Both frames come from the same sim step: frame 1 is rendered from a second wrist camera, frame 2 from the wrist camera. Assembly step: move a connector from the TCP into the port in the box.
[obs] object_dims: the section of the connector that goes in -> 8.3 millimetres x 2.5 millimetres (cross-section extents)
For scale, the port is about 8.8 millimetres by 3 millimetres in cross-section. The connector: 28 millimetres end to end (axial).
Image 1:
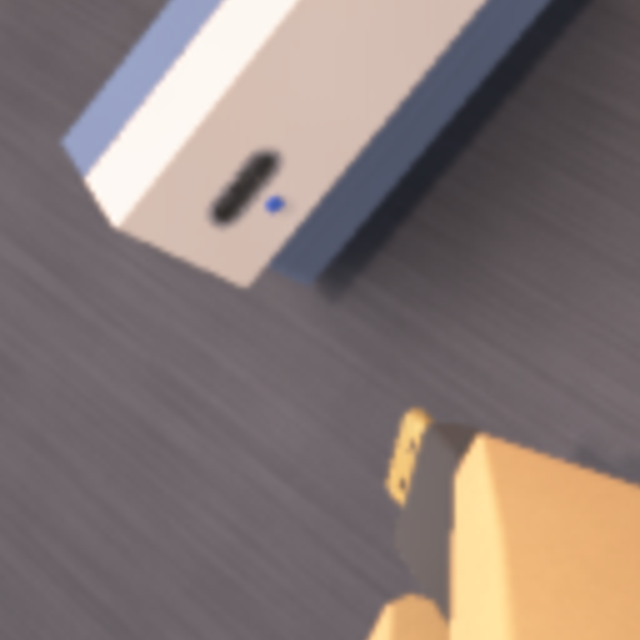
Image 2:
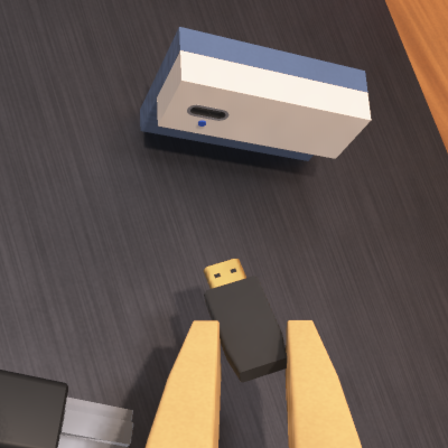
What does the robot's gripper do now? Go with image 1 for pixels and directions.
Swing the connector's tail end 21° farther from the camera, pivoting on its leading end. Roll it 23° clockwise, as seen from its tail end. Shift the connector 1.3 mm right and 2.9 mm farther from the camera. Then slide it straight in.
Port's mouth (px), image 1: (244, 188)
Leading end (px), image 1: (407, 451)
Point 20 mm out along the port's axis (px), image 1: (329, 312)
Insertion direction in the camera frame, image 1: [-0.49, -0.68, 0.54]
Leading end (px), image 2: (221, 265)
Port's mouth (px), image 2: (208, 112)
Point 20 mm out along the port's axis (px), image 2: (212, 186)
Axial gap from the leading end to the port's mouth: 41.3 mm
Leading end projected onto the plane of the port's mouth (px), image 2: (212, 105)
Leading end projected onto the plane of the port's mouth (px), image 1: (221, 177)
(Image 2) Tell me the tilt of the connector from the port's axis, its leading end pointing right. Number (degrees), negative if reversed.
-15
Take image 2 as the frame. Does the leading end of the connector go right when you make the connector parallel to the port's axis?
Yes
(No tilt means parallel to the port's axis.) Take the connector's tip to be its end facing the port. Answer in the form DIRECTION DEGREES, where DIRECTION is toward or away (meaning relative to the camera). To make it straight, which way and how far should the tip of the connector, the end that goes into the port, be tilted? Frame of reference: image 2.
toward 14
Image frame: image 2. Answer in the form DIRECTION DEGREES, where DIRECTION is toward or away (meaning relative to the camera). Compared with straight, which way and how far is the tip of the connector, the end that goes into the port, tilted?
away 14
